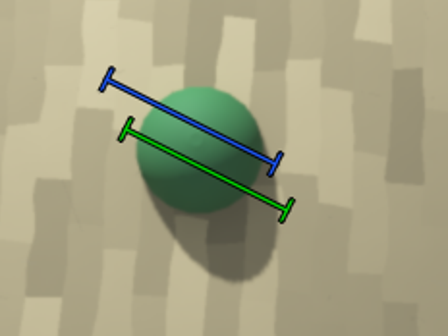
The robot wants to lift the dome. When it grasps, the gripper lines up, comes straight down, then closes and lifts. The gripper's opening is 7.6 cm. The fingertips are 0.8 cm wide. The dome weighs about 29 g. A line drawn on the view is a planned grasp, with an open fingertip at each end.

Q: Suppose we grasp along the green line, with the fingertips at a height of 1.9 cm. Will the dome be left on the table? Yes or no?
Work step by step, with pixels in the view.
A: Open fingertips: (125, 129) and (286, 210)
Way in: clear.
The fingers overlap it by 1.0 cm from their tips.
They meet a corner or a slope.
That's too steep for friction to hold.
Answer: Yes
